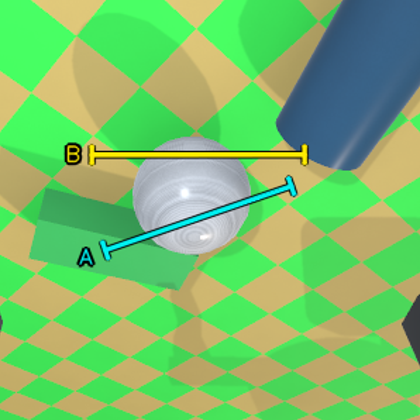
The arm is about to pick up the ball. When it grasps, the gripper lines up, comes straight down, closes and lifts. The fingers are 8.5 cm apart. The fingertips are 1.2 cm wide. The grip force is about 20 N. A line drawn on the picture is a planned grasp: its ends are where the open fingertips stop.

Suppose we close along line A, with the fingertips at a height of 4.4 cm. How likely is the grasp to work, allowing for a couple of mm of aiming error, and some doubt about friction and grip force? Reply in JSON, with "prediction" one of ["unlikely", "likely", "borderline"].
{"prediction": "unlikely"}
